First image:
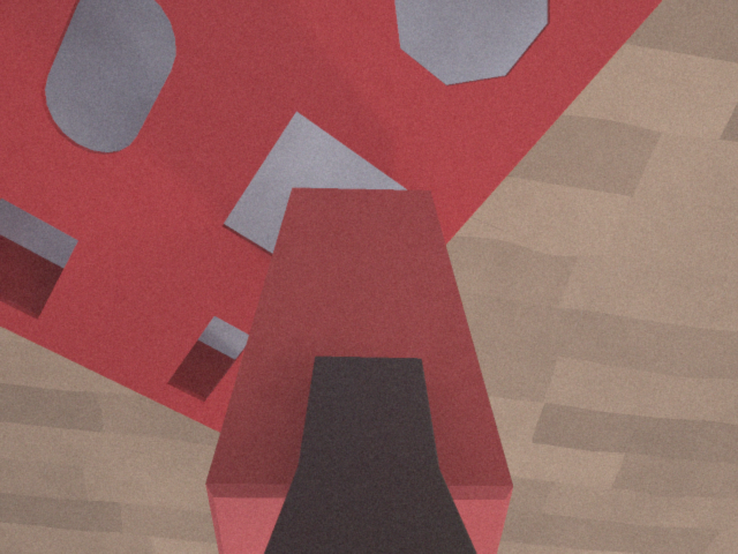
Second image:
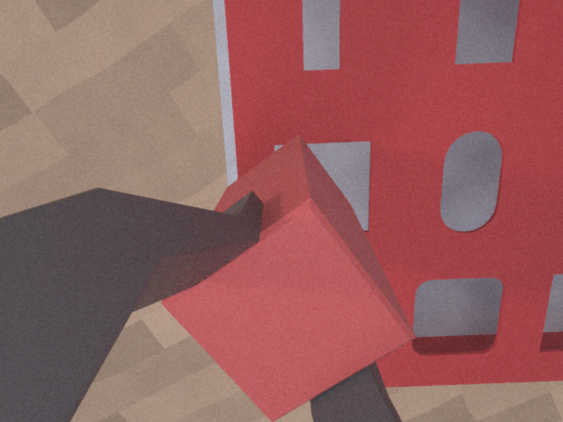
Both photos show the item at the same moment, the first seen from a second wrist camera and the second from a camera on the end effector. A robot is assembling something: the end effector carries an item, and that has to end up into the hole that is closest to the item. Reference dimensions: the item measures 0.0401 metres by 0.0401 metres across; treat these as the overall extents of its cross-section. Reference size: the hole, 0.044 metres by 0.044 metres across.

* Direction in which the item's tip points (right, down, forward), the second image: [0.02, -0.30, 0.95]
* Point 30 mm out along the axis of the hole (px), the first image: (309, 256)
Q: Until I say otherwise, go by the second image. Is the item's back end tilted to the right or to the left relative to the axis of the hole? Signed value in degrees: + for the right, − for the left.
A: -1
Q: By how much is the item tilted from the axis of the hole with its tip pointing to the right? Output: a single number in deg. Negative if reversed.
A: 1
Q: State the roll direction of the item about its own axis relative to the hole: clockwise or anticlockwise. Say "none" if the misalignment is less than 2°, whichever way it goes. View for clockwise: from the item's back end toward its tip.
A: Anticlockwise
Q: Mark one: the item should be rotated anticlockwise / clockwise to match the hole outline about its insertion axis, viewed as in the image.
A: clockwise
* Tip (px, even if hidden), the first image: (360, 248)
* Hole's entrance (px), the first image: (318, 212)
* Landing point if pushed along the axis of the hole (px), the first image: (360, 239)
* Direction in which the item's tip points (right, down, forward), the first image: [-0.01, -0.52, 0.86]
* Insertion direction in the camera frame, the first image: [0.00, -0.49, 0.87]
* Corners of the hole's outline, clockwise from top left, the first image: (296, 111), (417, 197), (336, 296), (221, 226)
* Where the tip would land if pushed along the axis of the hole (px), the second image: (288, 191)
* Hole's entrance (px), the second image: (323, 190)
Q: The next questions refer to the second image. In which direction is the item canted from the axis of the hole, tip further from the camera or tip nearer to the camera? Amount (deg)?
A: 1° further
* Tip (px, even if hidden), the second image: (289, 195)
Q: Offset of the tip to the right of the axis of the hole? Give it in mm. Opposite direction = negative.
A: -15.8
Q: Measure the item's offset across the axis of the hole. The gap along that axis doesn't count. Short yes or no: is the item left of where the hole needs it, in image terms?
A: Yes
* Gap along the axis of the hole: 6.3 mm
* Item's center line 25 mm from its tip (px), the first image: (360, 291)
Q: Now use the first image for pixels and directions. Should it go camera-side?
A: Yes.
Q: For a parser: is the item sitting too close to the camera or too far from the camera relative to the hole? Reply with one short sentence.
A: It is too far from the camera.
